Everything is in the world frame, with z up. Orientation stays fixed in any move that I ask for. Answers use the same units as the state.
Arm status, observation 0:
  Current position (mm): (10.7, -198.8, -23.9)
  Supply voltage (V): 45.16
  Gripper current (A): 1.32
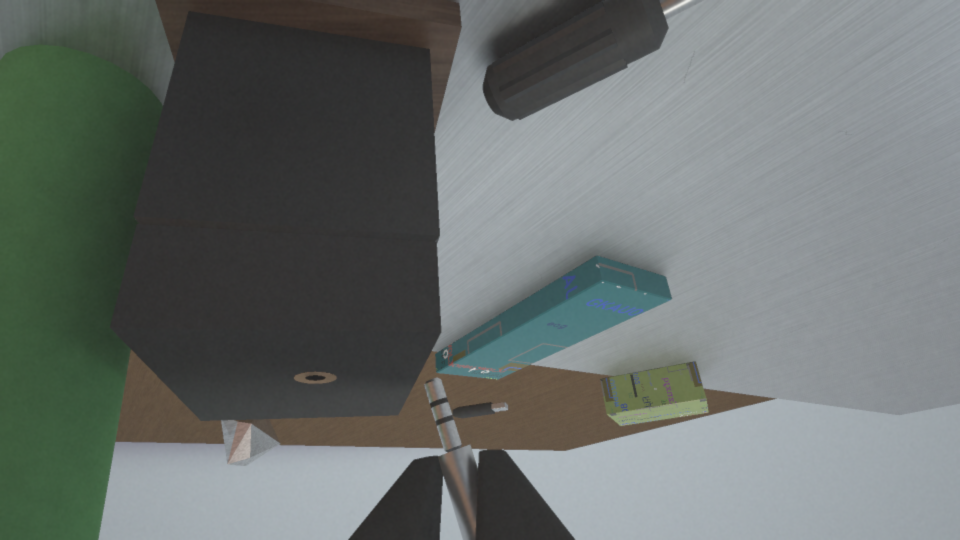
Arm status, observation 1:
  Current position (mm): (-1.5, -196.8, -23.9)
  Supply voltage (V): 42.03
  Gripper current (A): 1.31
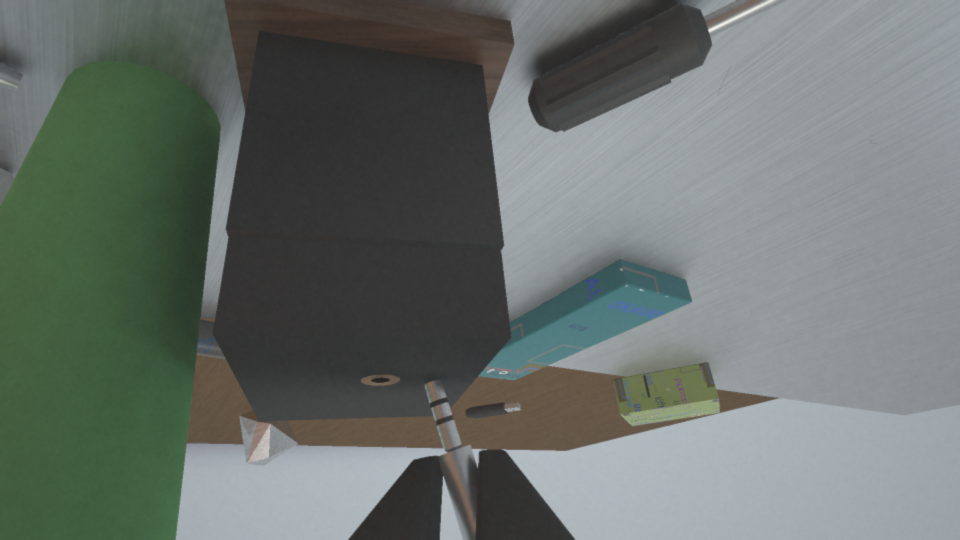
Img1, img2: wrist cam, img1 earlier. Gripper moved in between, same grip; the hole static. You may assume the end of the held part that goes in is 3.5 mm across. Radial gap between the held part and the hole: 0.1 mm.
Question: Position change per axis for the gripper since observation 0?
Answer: (-12.2, 2.0, 0.0)
